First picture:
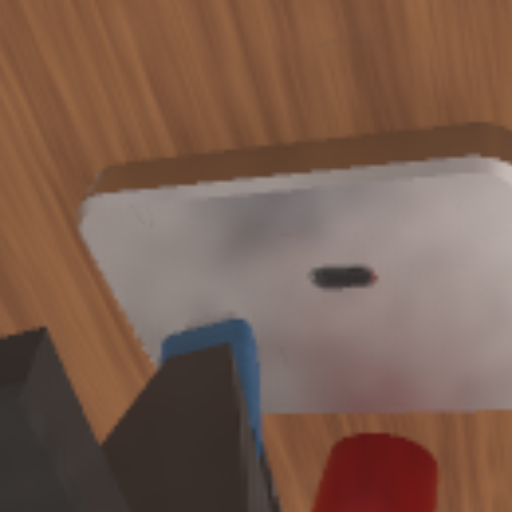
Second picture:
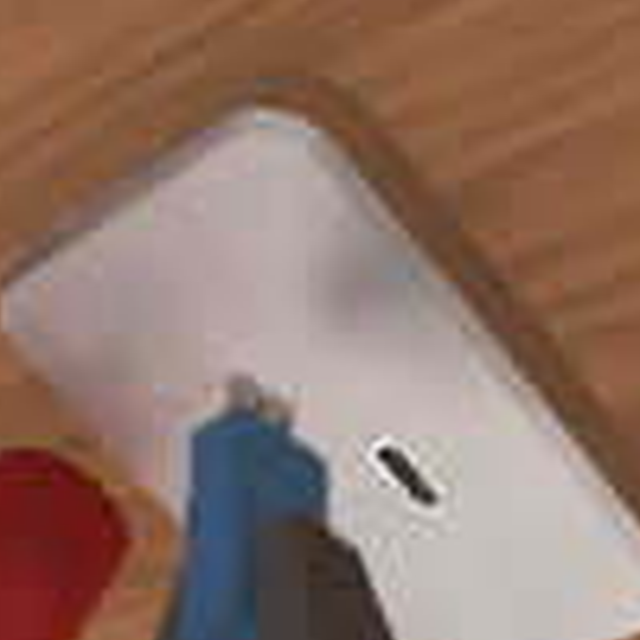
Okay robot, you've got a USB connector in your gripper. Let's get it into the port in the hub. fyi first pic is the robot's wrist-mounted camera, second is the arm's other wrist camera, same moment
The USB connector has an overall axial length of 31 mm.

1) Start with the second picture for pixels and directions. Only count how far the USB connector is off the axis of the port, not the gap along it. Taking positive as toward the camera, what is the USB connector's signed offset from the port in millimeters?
+8.7 mm
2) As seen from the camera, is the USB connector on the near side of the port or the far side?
near
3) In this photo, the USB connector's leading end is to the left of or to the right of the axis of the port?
left
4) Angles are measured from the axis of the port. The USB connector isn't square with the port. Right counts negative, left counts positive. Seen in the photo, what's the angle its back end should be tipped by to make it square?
24°
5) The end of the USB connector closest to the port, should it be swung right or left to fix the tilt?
It should be swung right.
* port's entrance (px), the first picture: (343, 276)
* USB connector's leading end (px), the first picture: (211, 322)
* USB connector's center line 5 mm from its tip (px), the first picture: (210, 339)
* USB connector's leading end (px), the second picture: (260, 395)
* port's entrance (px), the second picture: (408, 476)
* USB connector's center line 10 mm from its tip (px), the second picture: (260, 474)
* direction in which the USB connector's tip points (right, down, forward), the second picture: [0.01, -0.73, 0.69]
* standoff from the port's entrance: 8.6 mm
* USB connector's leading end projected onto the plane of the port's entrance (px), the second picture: (295, 342)
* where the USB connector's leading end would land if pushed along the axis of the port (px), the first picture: (226, 282)
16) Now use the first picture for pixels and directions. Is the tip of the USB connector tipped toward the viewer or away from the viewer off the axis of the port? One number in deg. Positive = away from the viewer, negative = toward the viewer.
22
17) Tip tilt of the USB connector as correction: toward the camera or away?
As correction, the tip should be tilted 22° toward the camera.
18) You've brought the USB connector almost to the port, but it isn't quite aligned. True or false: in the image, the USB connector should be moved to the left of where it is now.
False
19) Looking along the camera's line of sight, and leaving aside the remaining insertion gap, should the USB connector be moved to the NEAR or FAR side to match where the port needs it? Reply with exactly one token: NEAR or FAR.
NEAR
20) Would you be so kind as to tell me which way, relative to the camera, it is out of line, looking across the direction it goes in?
Away from the camera
